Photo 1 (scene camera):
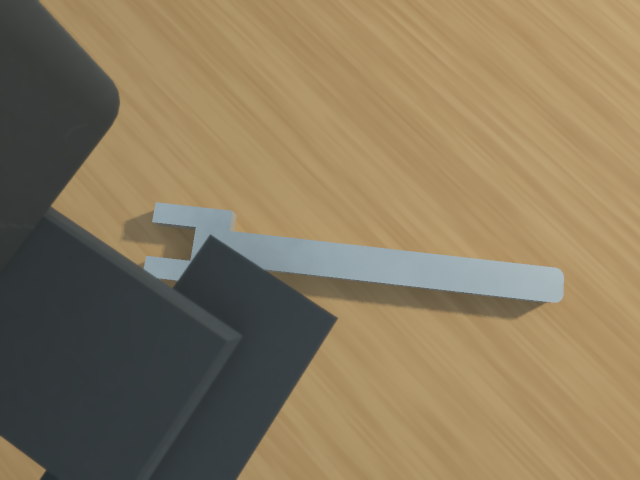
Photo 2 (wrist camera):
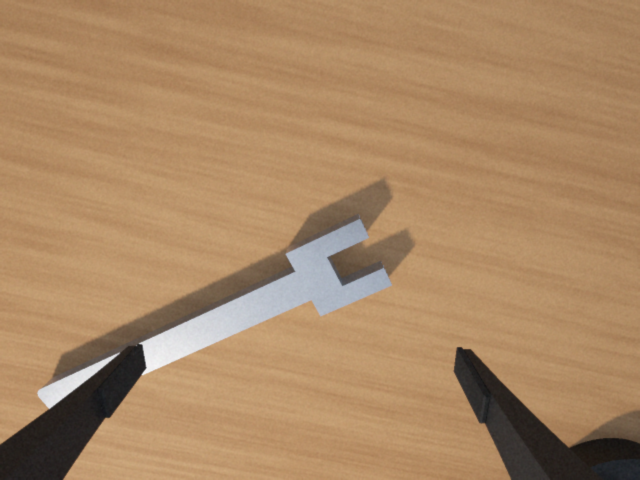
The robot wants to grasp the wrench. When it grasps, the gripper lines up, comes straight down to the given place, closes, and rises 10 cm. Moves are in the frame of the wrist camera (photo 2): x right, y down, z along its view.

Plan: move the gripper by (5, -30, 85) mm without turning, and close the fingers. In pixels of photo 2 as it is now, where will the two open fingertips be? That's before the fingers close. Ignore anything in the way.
(226, 255) and (407, 255)

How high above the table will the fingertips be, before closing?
14 mm

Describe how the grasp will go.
The fingers miss it, and close on air.

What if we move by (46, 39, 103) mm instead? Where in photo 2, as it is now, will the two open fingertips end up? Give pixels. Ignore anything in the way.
(300, 364) and (467, 366)

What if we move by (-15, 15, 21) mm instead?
(133, 377) and (395, 380)

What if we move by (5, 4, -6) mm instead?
(151, 373) and (476, 377)

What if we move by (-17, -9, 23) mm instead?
(129, 314) and (387, 316)
